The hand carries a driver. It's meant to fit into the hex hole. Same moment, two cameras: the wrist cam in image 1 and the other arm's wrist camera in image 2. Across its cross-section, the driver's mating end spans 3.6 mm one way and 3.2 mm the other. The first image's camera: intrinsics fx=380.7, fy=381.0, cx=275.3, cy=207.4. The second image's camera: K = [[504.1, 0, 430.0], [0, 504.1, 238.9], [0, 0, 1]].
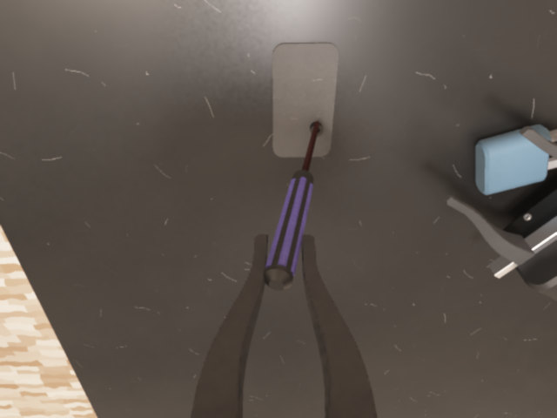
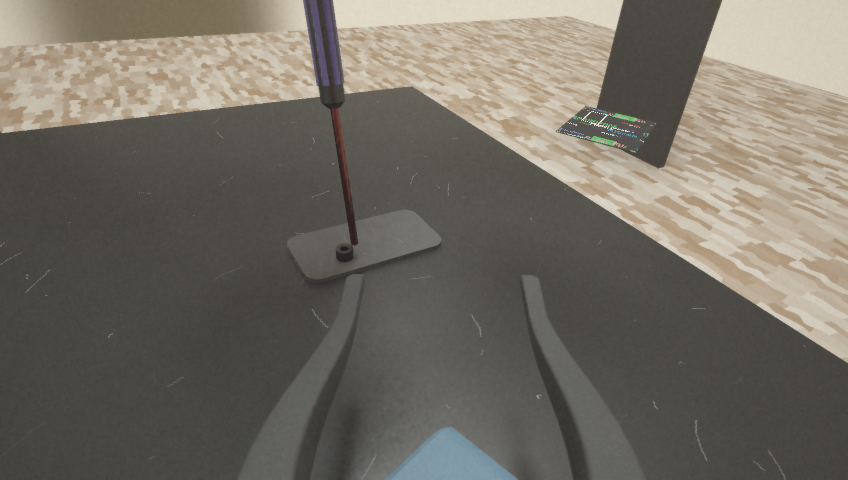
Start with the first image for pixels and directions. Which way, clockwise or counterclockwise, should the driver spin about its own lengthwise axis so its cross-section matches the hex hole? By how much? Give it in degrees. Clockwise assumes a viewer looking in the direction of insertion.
Hard to tell from this view: somewhere between 32 degrees clockwise and 8 degrees counterclockwise. A closer look or another angle would help.

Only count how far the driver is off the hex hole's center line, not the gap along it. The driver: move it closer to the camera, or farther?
Farther

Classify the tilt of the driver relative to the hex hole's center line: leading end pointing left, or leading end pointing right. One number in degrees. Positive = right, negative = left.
+13

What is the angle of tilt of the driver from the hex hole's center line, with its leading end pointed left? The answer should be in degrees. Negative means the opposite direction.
-13

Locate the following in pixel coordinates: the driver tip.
(317, 123)

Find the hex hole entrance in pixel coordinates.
(316, 130)

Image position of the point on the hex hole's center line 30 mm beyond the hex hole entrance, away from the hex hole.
(323, 151)

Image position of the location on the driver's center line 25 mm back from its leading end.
(312, 140)

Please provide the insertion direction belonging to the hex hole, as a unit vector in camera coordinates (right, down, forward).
[-0.03, -0.58, 0.82]

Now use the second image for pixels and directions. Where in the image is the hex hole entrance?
(344, 248)

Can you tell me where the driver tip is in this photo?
(354, 244)

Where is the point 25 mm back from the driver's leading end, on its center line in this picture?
(347, 196)

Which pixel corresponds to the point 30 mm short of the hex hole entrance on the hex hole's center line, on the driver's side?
(341, 194)

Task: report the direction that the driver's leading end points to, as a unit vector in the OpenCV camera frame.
[0.08, 0.91, 0.40]

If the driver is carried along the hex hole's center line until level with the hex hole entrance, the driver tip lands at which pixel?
(354, 245)

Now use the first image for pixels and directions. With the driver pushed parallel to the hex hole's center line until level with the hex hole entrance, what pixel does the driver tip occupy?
(317, 122)

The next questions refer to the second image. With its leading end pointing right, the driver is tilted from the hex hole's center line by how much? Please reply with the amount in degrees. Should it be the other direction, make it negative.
+6

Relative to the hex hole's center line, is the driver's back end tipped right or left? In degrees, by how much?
6 degrees left
